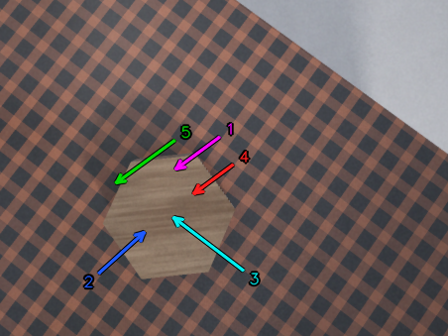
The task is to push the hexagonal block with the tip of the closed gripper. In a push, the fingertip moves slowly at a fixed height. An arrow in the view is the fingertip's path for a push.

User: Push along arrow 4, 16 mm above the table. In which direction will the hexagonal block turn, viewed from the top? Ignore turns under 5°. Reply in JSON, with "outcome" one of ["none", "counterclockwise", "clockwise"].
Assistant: {"outcome": "none"}
